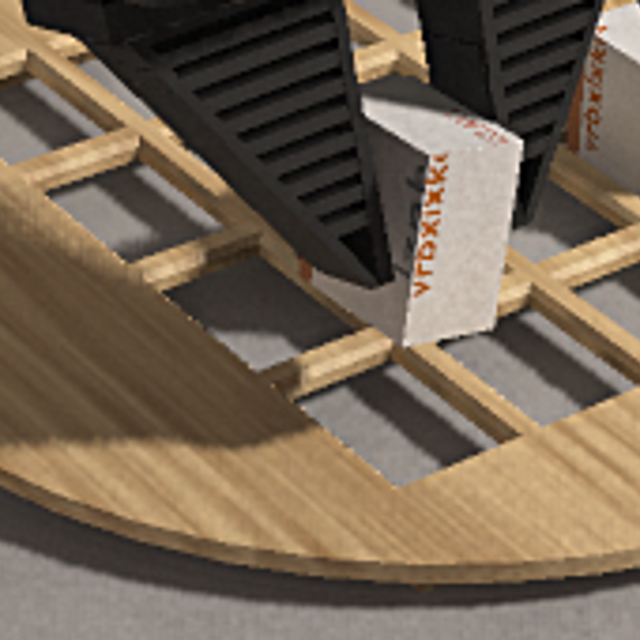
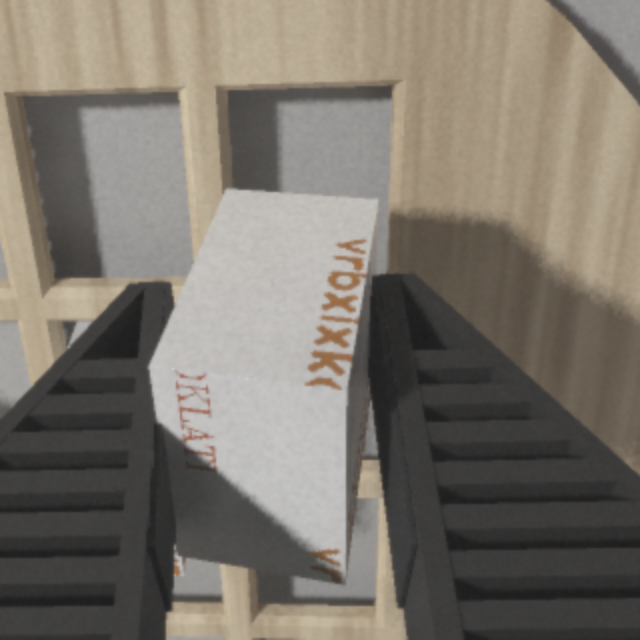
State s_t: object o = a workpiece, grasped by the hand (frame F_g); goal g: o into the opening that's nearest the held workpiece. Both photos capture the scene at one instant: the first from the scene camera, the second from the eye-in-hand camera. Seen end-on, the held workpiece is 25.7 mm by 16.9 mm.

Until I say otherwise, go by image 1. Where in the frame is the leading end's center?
(395, 302)
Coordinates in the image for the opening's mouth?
(395, 409)
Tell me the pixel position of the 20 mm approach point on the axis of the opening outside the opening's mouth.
(398, 295)
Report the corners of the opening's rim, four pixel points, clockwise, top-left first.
(280, 384), (392, 340), (511, 434), (398, 482)
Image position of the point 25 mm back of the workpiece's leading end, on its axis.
(417, 139)
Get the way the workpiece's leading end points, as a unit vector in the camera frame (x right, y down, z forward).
[-0.14, 0.81, 0.58]
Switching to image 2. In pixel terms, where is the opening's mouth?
(311, 196)
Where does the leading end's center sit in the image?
(303, 286)
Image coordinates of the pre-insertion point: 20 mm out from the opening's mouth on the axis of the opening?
(315, 282)
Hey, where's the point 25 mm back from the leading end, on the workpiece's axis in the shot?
(261, 450)
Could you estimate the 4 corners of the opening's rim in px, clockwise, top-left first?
(225, 93), (395, 88), (388, 288), (237, 290)
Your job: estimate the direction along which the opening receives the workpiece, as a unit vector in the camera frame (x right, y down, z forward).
[0.07, -0.47, 0.88]
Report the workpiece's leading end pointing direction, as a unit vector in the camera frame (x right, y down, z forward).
[0.24, -0.52, 0.82]
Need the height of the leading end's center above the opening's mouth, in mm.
17 mm
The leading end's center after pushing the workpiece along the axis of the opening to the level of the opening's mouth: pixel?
(301, 213)
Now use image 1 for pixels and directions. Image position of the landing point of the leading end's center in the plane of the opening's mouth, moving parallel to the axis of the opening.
(392, 398)
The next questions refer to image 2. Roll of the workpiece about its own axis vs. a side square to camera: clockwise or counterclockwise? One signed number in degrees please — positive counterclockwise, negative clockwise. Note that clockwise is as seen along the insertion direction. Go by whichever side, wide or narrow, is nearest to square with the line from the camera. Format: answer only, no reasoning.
+12.4
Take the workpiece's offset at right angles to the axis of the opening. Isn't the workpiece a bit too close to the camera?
No
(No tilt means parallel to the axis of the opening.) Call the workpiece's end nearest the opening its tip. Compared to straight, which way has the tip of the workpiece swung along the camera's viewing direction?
Toward the camera
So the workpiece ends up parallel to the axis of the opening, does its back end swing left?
no
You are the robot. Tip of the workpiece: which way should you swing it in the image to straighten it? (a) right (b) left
b
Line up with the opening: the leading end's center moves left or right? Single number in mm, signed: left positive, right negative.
-1
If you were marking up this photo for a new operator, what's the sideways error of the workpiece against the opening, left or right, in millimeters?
Left, 1 mm
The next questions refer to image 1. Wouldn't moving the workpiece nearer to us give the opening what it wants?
Yes
